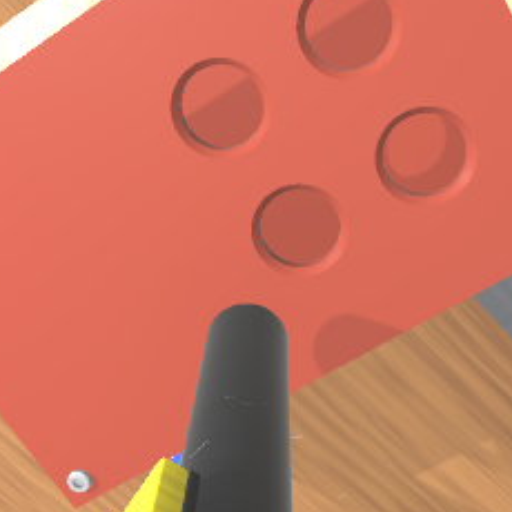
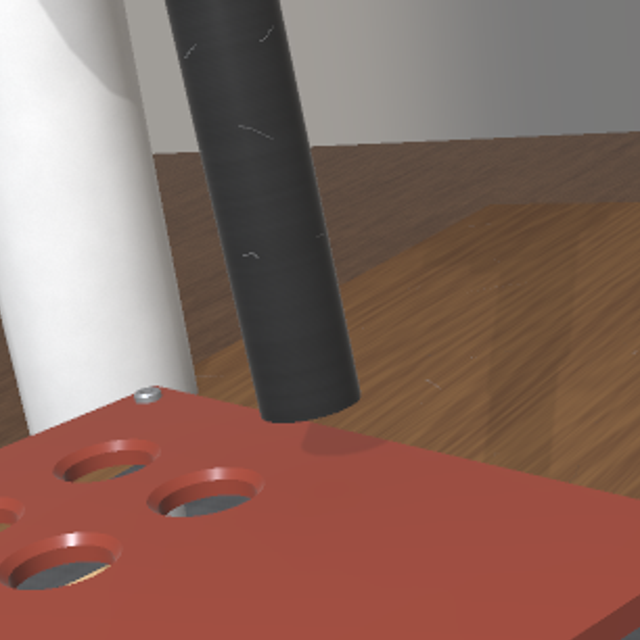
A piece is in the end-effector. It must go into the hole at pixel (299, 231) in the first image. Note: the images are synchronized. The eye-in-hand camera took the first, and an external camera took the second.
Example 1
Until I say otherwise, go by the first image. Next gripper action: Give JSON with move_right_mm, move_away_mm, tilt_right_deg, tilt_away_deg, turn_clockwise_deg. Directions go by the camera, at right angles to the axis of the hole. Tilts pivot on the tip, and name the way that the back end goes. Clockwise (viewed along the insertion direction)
{"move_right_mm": 5.7, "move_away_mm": -18.5, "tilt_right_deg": -3, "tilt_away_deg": 3, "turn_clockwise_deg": 0}
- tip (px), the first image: (246, 341)
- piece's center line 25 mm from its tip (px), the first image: (241, 400)
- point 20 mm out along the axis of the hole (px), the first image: (294, 266)
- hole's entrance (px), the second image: (205, 491)
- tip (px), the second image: (310, 405)
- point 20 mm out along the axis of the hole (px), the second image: (181, 369)
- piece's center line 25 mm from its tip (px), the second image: (274, 237)
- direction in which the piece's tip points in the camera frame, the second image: [0.22, 0.92, 0.32]
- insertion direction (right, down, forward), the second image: [0.17, 0.91, 0.38]
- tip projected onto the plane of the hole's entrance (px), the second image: (324, 489)
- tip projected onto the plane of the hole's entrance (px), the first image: (253, 313)
